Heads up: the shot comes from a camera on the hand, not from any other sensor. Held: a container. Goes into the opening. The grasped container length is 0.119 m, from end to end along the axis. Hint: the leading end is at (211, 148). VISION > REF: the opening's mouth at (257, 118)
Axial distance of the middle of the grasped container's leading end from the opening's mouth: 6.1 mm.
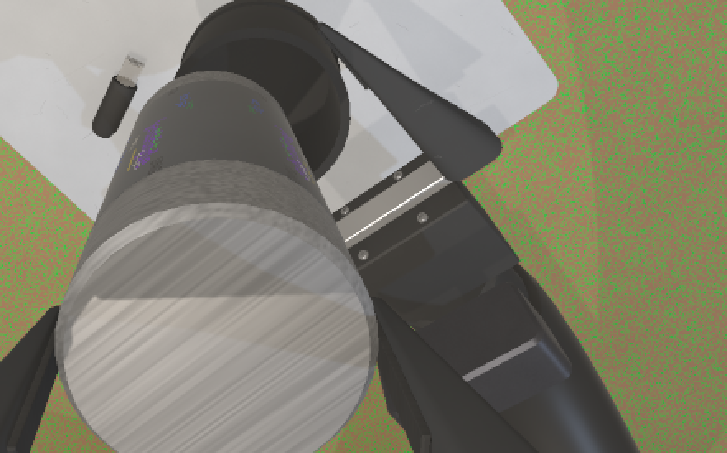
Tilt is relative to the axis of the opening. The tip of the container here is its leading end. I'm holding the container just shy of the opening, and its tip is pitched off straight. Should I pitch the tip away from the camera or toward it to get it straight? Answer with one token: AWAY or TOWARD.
TOWARD
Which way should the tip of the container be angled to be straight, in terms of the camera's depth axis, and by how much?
Toward the camera, 6°
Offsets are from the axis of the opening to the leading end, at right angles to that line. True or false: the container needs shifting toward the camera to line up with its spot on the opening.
True
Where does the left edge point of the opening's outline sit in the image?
(175, 107)
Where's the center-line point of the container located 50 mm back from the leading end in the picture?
(213, 203)
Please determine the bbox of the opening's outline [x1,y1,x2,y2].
[175, 37, 340, 191]
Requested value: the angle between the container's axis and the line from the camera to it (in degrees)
19°
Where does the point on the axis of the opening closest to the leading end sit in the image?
(256, 124)
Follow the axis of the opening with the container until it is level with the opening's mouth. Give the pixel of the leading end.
(213, 141)
